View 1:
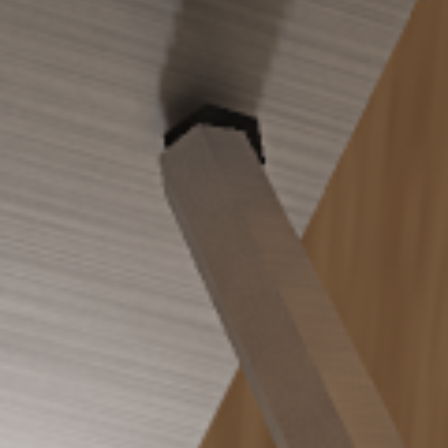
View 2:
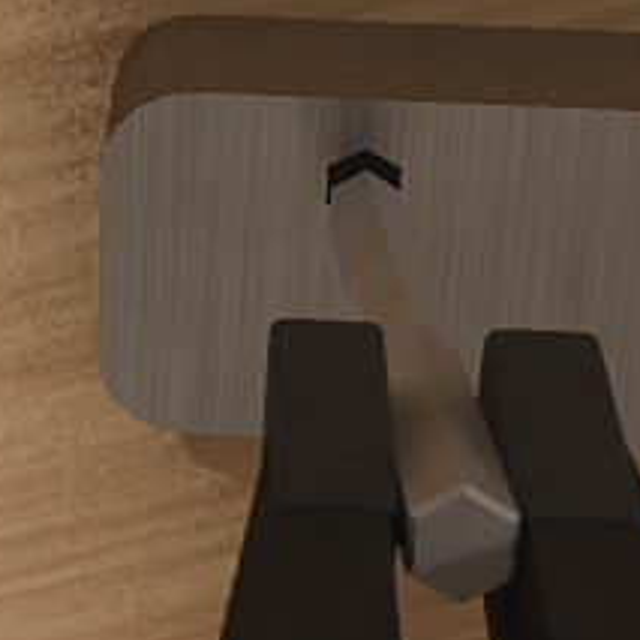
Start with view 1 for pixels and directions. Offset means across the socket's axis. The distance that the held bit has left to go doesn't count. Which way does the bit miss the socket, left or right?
left
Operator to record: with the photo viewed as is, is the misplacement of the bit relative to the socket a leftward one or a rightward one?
Leftward
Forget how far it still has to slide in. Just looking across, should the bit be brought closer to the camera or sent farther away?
farther away
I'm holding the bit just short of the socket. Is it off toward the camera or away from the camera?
It's off toward the camera.
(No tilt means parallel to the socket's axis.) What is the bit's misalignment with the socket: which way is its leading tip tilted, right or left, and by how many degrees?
Left, 10 degrees
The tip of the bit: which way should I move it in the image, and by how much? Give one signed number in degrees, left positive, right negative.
-10°
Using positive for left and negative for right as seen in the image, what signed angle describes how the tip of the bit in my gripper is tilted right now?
10°
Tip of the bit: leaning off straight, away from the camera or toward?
Toward
